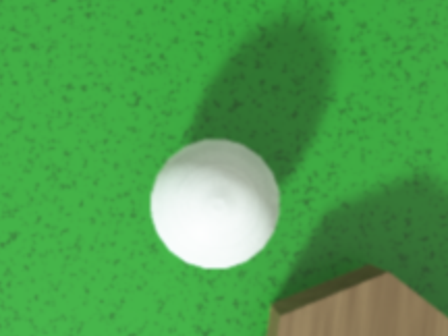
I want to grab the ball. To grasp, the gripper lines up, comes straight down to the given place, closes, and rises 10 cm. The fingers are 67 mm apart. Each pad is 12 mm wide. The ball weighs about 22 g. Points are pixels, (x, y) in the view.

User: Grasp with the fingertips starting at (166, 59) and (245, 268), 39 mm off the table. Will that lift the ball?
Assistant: No
